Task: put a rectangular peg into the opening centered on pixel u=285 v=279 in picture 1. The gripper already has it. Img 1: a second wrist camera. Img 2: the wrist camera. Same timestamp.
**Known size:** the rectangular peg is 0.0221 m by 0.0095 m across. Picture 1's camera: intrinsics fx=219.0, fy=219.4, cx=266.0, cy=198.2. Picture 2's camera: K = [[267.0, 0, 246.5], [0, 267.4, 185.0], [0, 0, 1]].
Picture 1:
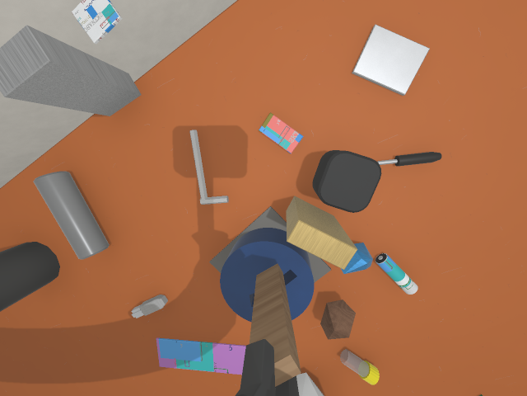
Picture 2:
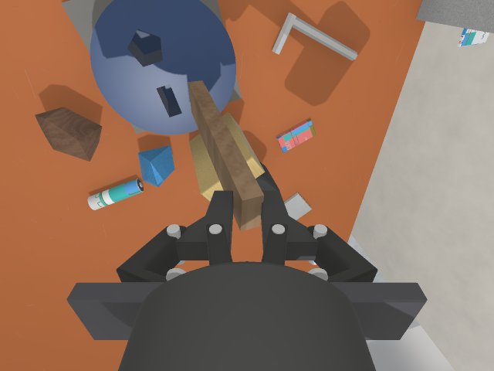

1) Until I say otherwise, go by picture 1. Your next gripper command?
Tilt the rectangular peg's rear end 5° to the left and 9° away from the viewer, pivoting on its tip. Roll it 14° anticlockwise, as seen from its rear end. Shift the rectangular peg 1.5 cm to the right and 1.2 cm away from the viewer. Then guide it straight in.
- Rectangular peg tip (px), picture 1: (269, 273)
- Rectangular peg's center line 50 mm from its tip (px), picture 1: (270, 304)
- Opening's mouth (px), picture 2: (169, 101)
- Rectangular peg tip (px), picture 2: (196, 96)
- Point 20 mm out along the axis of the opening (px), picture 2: (171, 112)
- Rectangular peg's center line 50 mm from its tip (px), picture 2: (216, 140)
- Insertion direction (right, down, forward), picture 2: [-0.27, -0.60, 0.75]
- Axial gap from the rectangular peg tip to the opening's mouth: 1.2 cm
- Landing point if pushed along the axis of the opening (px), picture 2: (194, 91)
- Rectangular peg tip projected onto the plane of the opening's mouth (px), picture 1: (270, 266)
